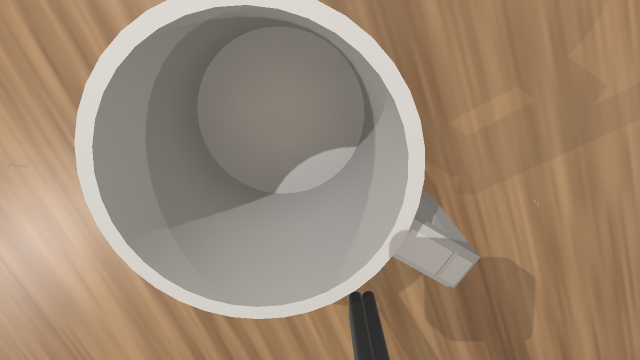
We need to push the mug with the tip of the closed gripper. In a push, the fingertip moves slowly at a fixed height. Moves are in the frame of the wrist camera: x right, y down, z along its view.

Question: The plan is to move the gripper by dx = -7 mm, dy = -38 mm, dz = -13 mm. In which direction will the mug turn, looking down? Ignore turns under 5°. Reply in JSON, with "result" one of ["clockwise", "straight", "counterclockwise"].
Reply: {"result": "counterclockwise"}
